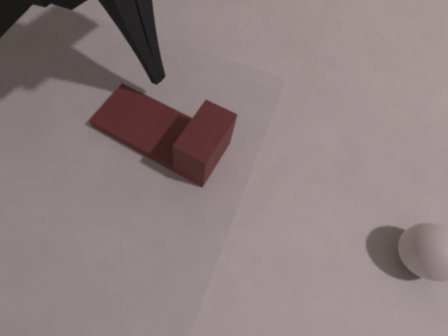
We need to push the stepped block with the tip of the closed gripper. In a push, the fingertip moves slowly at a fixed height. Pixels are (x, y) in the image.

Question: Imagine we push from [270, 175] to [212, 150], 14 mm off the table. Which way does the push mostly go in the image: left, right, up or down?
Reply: left

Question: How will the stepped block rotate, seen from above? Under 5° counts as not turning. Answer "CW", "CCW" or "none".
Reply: none
